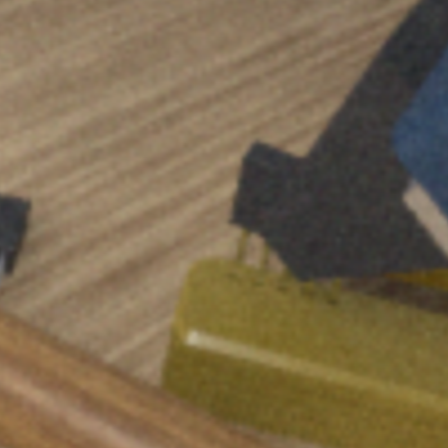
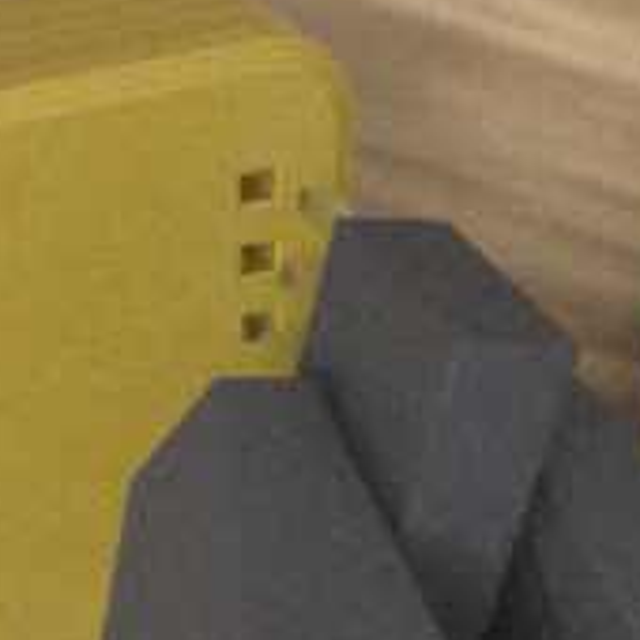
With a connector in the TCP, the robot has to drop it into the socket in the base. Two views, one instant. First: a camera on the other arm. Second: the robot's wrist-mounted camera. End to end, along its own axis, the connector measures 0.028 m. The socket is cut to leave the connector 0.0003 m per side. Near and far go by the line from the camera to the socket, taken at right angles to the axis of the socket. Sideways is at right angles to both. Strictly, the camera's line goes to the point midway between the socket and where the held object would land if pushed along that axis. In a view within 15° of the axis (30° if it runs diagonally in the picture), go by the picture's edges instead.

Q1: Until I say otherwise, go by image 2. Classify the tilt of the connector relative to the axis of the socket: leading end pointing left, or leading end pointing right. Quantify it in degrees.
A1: 2 degrees right
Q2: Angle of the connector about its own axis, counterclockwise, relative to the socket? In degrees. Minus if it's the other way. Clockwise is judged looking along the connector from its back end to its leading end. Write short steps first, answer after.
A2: Across its leading end, its midline runs from (261, 341) to (285, 342)
Matched to the socket, that would run from (261, 344) to (285, 340)
So it's rolled about 14° clockwise
Answer: -14
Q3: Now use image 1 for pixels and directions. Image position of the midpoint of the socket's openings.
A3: (283, 288)
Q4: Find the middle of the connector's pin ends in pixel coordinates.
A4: (285, 280)
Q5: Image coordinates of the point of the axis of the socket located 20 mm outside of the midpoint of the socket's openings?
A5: (304, 209)
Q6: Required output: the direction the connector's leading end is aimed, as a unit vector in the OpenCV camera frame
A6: [-0.08, 0.69, 0.72]
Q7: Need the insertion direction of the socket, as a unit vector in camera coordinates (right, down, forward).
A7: [-0.09, 0.72, 0.69]
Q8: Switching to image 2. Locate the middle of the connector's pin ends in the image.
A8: (273, 342)
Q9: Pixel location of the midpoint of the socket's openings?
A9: (262, 329)
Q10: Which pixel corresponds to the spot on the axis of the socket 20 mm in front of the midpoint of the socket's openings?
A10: (395, 476)
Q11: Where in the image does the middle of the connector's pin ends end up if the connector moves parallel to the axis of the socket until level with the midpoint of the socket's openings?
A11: (261, 328)
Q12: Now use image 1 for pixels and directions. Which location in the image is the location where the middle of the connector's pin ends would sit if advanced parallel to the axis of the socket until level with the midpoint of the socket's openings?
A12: (283, 288)
